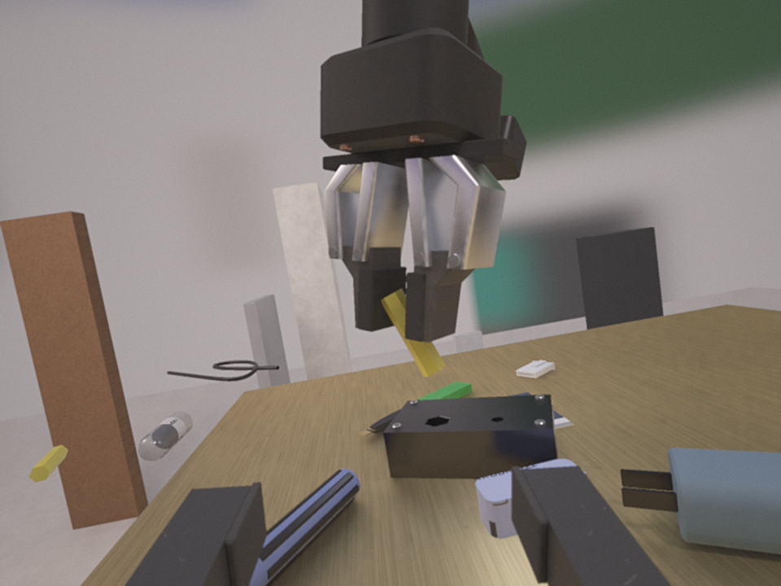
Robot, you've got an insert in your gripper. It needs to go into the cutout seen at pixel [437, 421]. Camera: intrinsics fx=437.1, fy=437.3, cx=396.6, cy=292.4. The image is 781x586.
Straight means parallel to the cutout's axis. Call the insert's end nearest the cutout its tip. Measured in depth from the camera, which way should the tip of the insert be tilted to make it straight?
Away from the camera
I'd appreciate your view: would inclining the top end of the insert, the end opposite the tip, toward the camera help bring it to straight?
Yes
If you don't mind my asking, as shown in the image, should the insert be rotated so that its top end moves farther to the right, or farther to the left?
Its top end should move 21° farther to the right.
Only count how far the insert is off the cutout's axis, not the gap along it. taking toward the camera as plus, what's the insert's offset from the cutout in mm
+20.5 mm
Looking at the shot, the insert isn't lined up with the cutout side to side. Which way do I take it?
Left
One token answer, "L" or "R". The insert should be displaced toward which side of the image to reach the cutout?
L
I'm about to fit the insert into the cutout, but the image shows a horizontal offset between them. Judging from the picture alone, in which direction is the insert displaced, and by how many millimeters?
Right, 2.3 mm.
